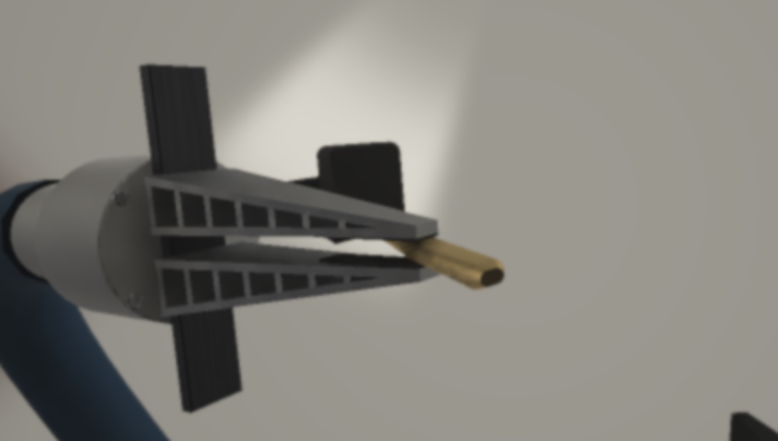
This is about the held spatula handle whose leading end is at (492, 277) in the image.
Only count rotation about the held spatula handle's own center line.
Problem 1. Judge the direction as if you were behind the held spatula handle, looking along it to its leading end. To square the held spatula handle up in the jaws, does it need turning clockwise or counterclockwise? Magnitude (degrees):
counterclockwise, 8 degrees
